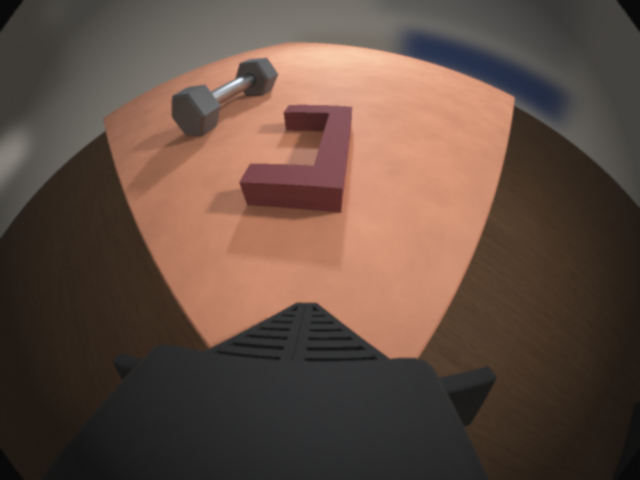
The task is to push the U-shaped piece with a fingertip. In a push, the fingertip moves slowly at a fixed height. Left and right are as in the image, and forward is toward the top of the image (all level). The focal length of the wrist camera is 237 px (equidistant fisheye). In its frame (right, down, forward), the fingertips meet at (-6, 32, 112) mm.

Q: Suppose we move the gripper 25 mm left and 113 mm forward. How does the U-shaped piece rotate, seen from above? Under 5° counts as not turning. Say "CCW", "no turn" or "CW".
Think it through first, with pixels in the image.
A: The push goes from (306, 306) to (280, 165).
In the image, it goes mostly up.
The center of mass is at (319, 144).
The push's line passes left of the center of mass.
Pushing up, left of the center of mass, turns it clockwise.
Answer: CW
